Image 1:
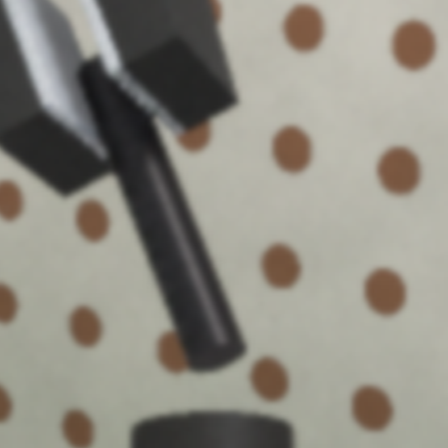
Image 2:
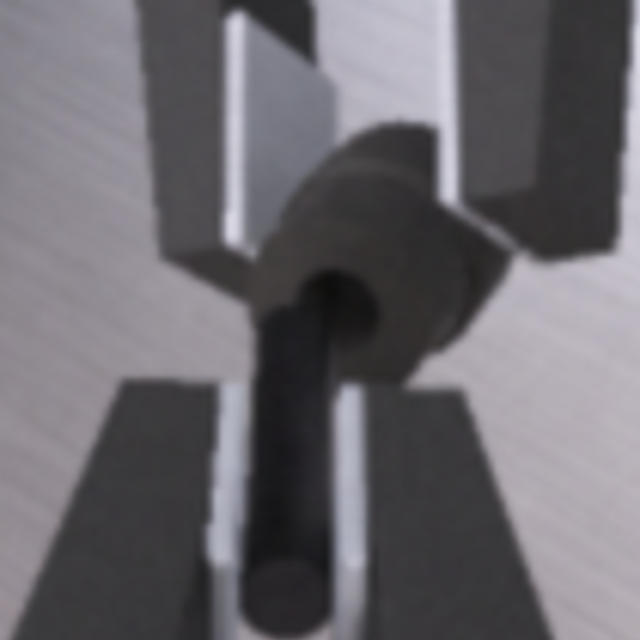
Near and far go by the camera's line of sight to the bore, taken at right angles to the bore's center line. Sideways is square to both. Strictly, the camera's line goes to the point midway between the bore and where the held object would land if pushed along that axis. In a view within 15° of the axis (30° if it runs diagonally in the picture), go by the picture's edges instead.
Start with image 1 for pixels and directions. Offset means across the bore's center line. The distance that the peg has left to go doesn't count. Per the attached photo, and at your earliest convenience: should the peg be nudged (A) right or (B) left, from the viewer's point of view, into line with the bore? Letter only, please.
B
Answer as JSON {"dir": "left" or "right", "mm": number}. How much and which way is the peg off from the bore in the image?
{"dir": "right", "mm": 0.8}
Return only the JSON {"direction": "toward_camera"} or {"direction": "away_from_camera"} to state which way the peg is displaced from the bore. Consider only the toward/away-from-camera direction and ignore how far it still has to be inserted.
{"direction": "toward_camera"}
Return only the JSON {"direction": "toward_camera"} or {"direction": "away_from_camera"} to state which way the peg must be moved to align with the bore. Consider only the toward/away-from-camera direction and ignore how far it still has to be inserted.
{"direction": "away_from_camera"}
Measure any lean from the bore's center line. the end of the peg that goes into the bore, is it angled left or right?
right
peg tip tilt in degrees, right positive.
19.5
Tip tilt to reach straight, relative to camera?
8.0° away from the camera.
